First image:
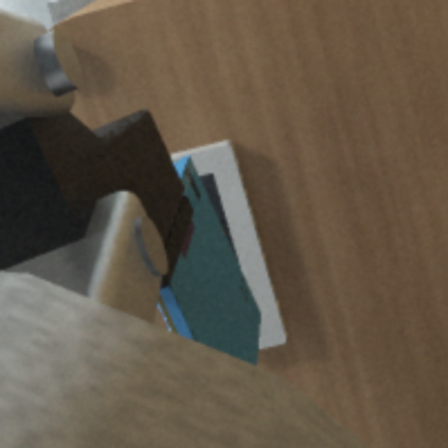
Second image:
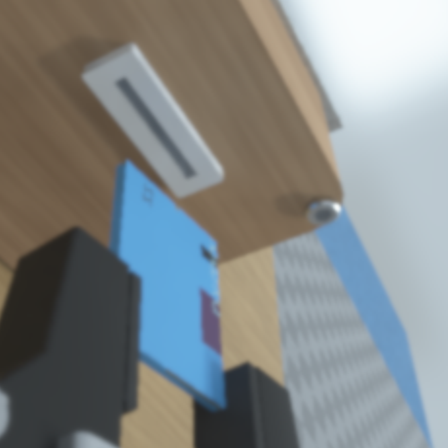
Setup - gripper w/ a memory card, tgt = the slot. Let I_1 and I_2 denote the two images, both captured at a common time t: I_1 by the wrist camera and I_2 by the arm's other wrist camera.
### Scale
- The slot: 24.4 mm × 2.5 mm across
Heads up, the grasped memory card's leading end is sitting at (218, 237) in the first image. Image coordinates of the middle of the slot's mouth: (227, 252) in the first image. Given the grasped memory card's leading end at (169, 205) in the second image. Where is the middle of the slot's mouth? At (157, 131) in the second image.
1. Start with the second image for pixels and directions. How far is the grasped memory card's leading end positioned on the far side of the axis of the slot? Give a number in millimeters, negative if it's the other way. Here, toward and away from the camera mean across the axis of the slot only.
+6.4
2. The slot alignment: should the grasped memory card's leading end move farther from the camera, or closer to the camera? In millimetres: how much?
closer, 6.4 mm
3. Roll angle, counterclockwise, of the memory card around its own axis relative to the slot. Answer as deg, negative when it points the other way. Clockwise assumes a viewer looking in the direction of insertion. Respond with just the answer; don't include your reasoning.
+7.9
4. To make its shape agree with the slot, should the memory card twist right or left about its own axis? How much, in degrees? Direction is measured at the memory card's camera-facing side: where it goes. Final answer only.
right, 7.9 degrees
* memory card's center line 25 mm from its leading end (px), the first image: (199, 324)
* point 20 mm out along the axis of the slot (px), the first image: (215, 313)
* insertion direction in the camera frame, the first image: [0.07, -0.17, 0.98]
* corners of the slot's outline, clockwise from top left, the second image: (112, 82), (125, 76), (197, 174), (186, 179)
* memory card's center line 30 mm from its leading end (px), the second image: (167, 361)
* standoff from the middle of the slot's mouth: 11.4 mm
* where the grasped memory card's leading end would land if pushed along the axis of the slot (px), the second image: (169, 159)
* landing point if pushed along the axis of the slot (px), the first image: (225, 208)
